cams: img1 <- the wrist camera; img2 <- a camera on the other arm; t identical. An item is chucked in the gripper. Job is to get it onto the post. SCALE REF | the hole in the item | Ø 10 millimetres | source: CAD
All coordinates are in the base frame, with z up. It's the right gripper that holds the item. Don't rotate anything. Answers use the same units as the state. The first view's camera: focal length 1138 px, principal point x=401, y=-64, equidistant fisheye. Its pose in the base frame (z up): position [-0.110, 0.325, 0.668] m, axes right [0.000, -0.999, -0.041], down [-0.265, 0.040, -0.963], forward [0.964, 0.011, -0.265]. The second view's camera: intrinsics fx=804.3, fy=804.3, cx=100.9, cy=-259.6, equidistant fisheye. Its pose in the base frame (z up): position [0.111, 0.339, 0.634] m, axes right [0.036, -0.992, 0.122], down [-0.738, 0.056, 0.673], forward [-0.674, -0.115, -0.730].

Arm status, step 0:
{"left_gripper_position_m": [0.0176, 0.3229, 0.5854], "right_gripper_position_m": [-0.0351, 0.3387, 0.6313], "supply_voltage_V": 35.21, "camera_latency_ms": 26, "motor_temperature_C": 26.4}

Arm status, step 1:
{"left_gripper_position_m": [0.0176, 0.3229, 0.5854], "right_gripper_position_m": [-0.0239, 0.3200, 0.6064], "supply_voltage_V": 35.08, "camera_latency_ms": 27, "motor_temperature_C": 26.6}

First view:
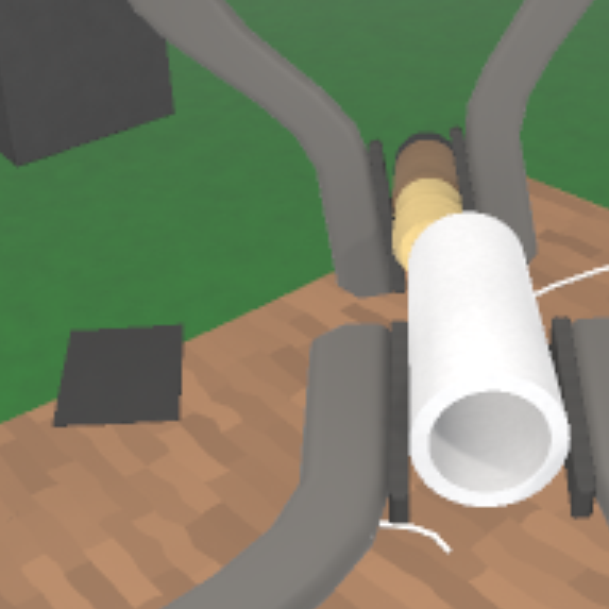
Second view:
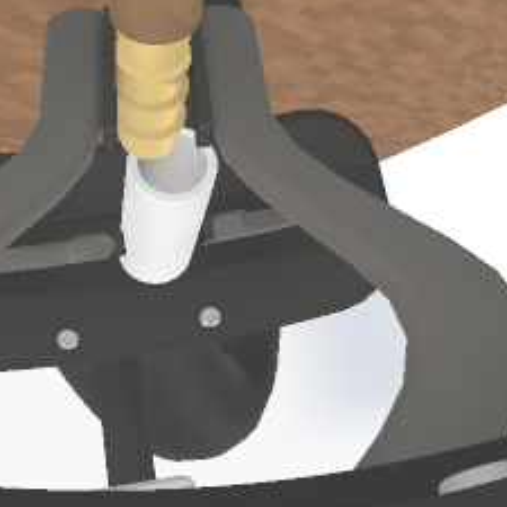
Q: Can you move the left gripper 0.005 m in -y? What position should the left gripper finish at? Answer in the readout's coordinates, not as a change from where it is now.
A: [0.0176, 0.3179, 0.5854]
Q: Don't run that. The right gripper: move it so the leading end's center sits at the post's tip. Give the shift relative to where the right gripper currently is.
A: [0.0068, 0.0038, -0.0021]
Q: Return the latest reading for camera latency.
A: 27 ms
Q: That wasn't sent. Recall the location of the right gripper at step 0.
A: [-0.0351, 0.3387, 0.6313]
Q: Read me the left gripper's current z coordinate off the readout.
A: 0.5854 m
